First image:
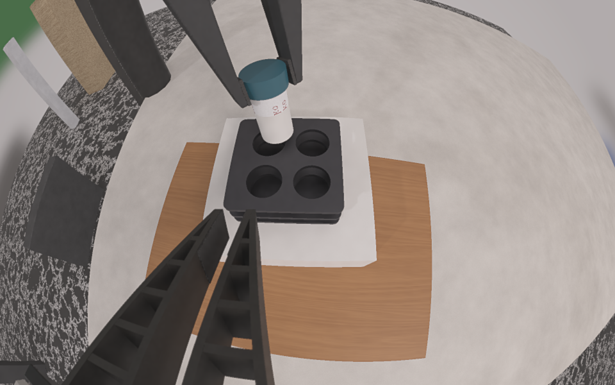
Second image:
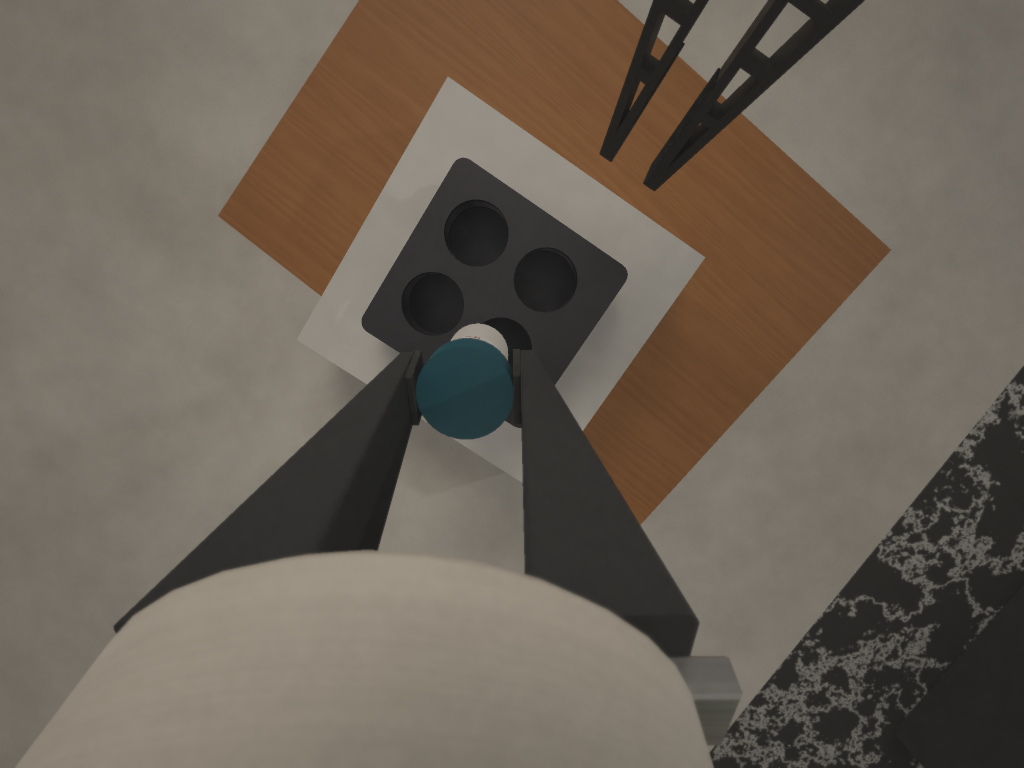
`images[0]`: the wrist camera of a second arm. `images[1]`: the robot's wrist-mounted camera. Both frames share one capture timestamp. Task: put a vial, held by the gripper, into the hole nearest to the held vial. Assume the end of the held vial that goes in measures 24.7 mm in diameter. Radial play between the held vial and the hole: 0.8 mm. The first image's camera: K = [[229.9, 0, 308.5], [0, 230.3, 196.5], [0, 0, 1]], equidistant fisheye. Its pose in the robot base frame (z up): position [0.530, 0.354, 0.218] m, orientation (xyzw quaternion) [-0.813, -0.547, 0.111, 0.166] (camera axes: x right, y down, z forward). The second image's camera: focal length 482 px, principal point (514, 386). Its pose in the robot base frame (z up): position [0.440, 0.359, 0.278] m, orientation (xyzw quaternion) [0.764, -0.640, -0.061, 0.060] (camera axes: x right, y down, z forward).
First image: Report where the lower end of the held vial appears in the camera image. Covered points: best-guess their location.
(277, 132)

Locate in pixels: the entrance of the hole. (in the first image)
(268, 142)

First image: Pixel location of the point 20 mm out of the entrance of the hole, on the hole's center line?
(264, 125)

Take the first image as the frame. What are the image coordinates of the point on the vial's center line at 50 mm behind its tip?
(263, 78)

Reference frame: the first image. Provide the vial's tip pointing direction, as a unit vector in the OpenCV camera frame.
[0.08, 0.48, 0.88]

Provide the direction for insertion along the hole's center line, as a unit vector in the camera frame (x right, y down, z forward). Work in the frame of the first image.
[0.00, 0.39, 0.92]

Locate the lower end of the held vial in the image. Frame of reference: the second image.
(478, 352)

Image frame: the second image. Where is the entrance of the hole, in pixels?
(500, 348)

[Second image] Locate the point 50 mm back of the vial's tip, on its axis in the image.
(466, 388)

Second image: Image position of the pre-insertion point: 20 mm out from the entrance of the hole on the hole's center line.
(498, 353)

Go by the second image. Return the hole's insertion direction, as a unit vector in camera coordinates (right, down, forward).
[0.02, -0.17, 0.99]

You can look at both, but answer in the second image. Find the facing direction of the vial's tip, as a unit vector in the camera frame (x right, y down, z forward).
[0.00, -0.29, 0.96]

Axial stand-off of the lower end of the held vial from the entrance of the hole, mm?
4 mm

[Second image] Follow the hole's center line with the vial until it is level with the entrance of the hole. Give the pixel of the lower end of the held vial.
(479, 351)

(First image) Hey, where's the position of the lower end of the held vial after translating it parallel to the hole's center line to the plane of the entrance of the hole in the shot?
(278, 135)

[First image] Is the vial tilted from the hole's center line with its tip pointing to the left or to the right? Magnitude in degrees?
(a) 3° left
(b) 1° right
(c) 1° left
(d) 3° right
d

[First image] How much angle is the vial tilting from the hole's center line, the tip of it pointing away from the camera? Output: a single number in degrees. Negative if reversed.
-6

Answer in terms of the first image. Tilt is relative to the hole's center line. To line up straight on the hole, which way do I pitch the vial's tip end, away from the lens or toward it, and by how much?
Away from the lens, 6°

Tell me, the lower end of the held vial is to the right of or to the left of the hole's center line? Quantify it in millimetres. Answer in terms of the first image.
Right, 8 mm

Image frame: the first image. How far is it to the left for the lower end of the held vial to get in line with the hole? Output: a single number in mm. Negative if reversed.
8

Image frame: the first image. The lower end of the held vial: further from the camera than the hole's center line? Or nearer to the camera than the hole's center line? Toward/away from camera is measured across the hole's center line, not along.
Further

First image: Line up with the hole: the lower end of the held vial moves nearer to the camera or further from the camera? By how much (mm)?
Nearer, 4 mm

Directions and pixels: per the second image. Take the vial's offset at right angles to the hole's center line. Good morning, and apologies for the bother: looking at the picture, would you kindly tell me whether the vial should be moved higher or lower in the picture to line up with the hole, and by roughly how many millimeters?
Higher, by 1 mm
